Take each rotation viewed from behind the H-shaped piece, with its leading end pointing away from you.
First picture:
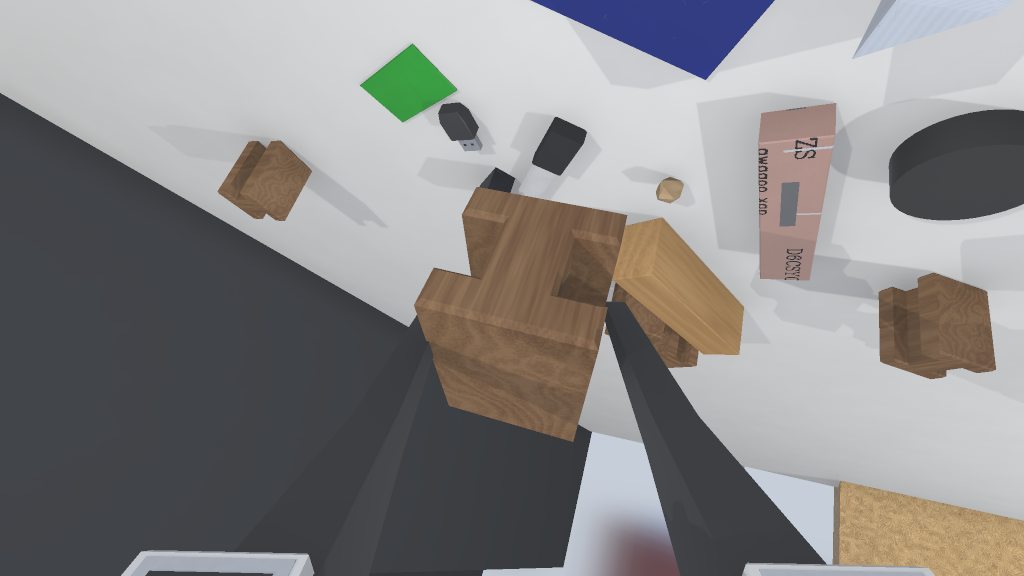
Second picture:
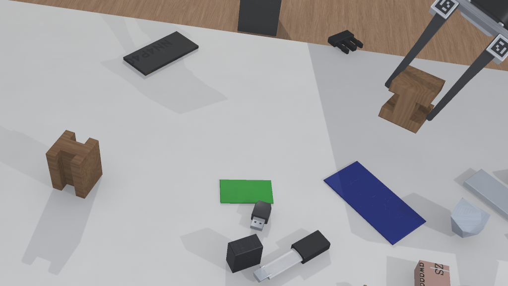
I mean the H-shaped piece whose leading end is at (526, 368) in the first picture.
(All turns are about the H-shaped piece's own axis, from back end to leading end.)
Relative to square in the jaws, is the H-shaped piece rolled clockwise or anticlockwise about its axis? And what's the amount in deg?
16 degrees clockwise
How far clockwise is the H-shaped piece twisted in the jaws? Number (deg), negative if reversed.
16
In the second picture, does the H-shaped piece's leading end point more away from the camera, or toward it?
Toward
